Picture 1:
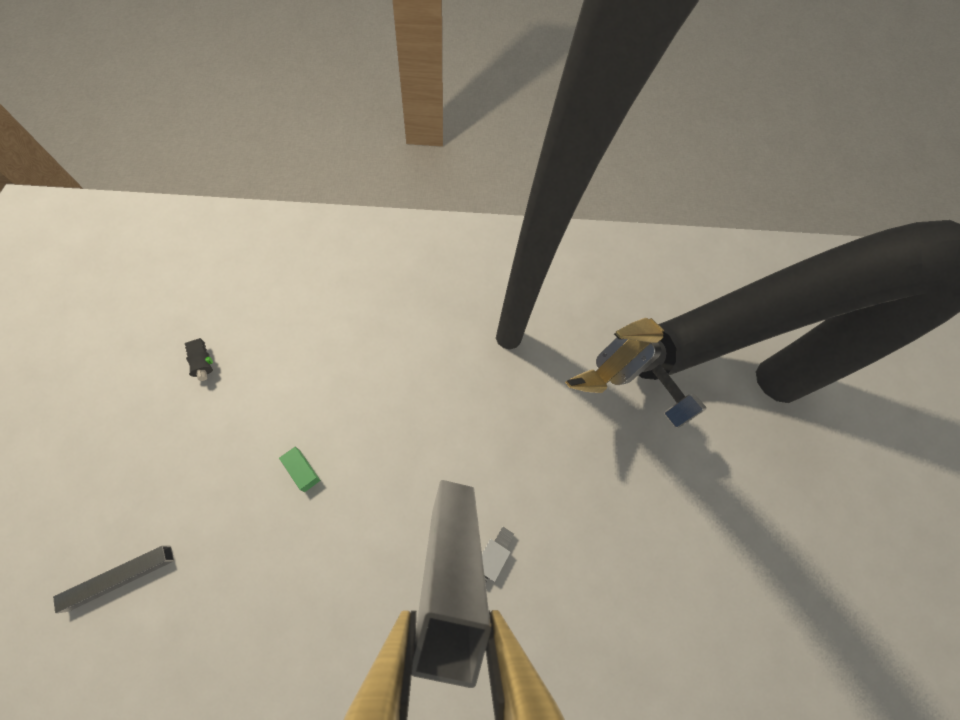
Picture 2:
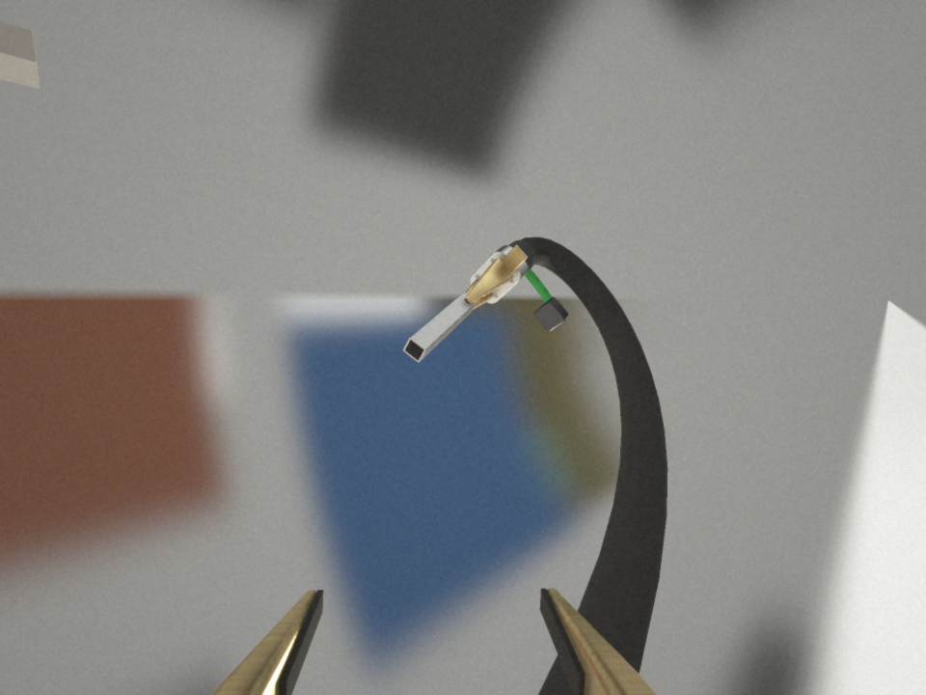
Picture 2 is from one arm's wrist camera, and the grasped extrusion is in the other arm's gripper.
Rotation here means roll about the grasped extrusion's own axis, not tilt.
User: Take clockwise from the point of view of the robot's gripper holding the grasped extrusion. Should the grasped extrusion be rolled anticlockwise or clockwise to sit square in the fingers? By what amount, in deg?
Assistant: 12 degrees anticlockwise
